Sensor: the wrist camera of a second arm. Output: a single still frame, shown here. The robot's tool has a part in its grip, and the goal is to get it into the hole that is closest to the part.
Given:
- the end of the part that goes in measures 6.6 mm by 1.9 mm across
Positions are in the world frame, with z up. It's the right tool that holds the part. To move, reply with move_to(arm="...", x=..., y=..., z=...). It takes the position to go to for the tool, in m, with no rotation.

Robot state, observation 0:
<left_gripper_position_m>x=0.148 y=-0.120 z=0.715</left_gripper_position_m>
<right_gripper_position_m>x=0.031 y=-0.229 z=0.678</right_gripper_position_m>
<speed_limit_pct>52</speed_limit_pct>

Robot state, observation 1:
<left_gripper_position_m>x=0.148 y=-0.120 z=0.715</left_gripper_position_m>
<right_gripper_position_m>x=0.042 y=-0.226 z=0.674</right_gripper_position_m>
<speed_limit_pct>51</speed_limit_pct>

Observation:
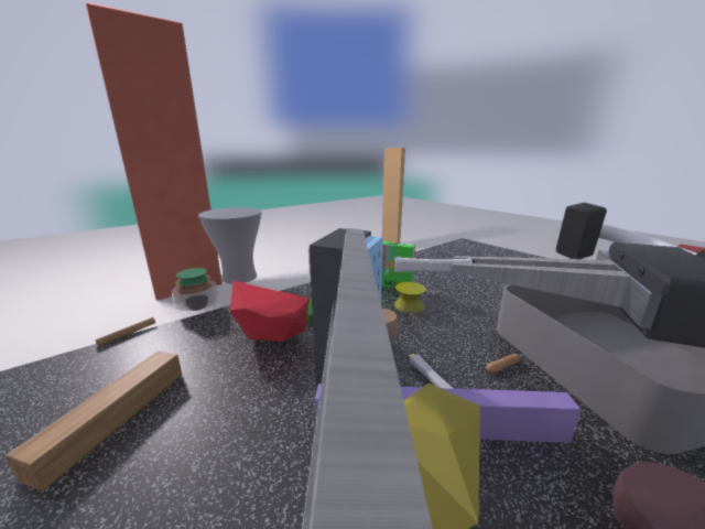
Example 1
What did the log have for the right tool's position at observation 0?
x=0.031 y=-0.229 z=0.678
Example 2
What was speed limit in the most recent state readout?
51%
